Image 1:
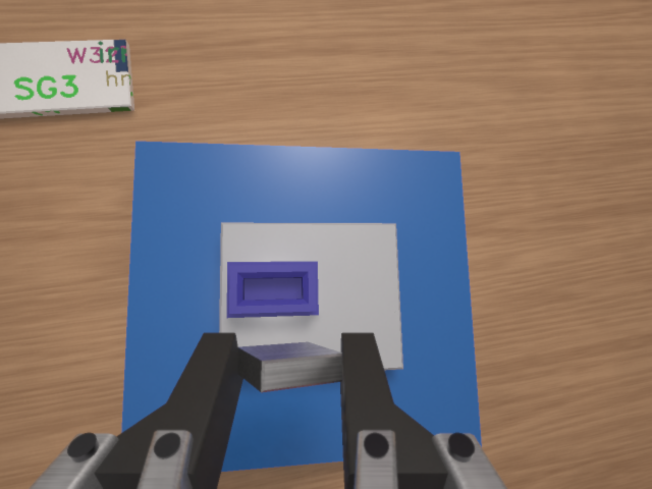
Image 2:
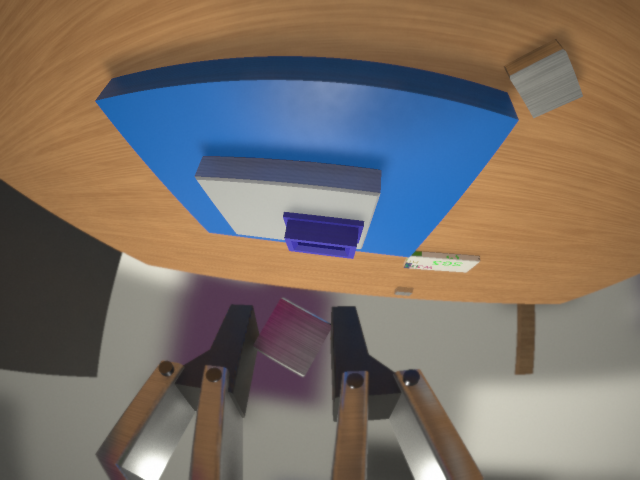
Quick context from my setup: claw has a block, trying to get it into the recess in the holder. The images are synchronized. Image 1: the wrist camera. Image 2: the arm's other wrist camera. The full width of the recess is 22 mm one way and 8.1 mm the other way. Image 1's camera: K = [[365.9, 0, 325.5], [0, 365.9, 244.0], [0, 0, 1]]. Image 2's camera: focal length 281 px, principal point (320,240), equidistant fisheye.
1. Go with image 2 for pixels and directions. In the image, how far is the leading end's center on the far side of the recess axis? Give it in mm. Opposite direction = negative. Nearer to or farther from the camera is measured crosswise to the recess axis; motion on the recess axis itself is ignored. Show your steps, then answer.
Leading end at (307,311), recess at (320,249)
Gap along the axis ≈ 30.8 mm
Pushed straight in, it lands at (319,233)
Its miss has a component of 15.7 px to the near side
Scale that way ≈ 0.82 px/mm
Offset = 15.7 / 0.82 = 19.1 mm
So: -19.1

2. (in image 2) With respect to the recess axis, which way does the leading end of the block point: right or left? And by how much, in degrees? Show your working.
Leading end at (307,311)
20 mm back along its center line: (280,359)
If it were straight, that would be at (299,366)
The difference has a component of 20.1 px left
At about 2.85 px/mm, that's 20.1 / 2.85 = 7.1 mm
Its tail end leans asin(7.1 / 20) = 21° that way, so its leading end points right
So: 21° right

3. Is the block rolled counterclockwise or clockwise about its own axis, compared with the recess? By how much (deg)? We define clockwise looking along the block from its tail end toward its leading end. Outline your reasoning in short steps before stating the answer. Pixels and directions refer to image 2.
Across its leading end, its midline runs from (284,298) to (331,324)
Matched to the recess, that would run from (284,299) to (331,324)
So it's rolled about 1° clockwise
So: 1° clockwise

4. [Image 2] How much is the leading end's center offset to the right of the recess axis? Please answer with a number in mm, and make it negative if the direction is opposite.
-1.5
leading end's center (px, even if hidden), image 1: (273,356)
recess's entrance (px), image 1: (273,288)
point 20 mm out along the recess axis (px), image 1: (273,287)
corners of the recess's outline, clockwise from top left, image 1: (242,277), (303,276), (303,298), (242,300)
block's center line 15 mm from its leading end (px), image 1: (295,367)
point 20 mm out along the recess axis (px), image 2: (314,292)
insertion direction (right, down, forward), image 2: [0.14, -0.93, 0.35]
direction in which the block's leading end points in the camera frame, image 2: [0.48, -0.81, 0.33]
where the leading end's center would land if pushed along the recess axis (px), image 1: (273,342)

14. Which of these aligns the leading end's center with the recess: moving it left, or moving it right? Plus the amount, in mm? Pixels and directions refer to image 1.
0.6 mm left
